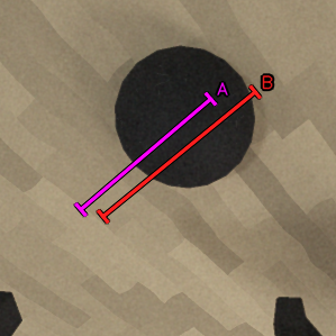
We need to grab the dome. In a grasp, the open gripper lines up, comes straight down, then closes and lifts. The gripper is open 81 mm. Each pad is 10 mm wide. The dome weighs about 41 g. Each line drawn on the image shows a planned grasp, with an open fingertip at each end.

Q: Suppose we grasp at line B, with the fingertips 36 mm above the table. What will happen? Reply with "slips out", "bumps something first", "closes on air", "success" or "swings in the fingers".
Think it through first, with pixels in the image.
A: Open fingertips: (103, 216) and (255, 92)
Way in: clear.
Between the pads: nothing. They close 4 mm short of it.
Answer: closes on air
